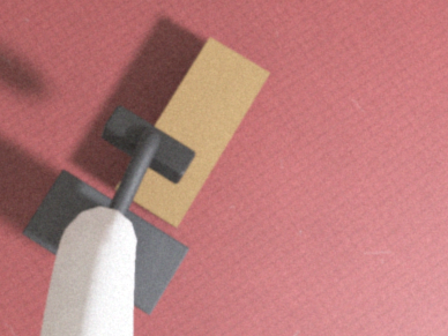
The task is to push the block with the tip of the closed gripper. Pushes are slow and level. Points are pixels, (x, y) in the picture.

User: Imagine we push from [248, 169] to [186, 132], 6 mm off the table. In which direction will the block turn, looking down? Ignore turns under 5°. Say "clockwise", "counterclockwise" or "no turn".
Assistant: no turn
